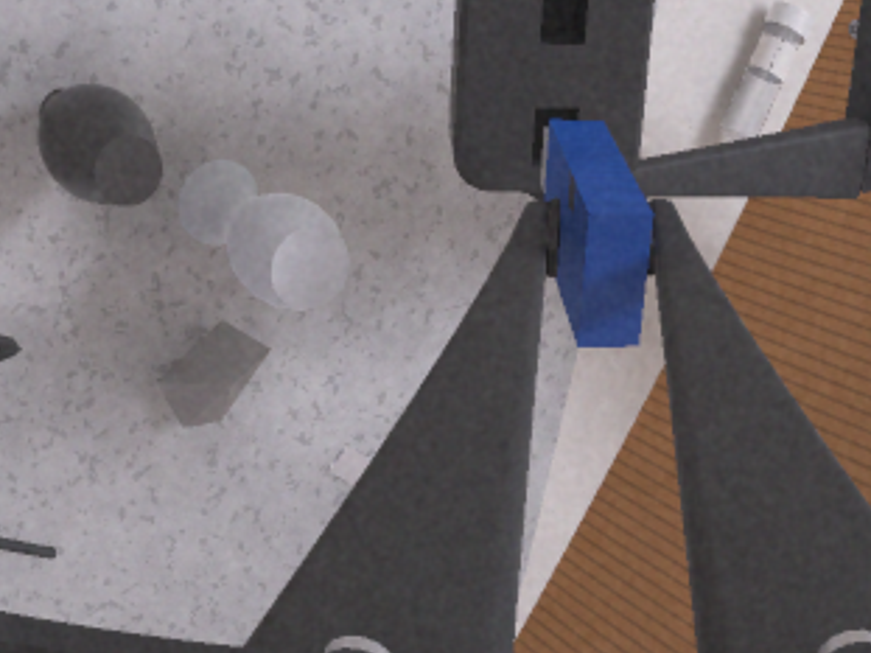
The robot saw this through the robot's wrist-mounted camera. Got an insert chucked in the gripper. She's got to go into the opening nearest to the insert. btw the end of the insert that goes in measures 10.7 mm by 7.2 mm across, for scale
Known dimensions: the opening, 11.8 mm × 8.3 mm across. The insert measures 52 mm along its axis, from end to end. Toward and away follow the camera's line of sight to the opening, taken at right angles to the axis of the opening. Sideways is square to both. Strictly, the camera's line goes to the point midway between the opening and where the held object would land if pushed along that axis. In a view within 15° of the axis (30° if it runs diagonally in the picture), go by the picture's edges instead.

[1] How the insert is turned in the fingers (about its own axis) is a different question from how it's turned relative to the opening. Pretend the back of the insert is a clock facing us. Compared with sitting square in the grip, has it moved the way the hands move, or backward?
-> It has moved the way the hands move, 5°.

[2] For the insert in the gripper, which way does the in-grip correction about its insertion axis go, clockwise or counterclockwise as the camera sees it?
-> counterclockwise
